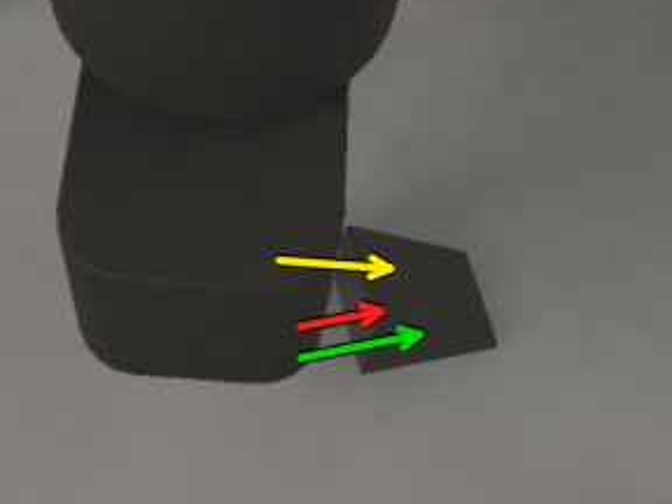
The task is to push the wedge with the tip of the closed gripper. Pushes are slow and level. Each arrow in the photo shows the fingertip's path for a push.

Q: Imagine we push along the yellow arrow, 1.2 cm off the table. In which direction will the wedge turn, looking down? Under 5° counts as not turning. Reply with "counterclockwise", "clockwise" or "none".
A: clockwise
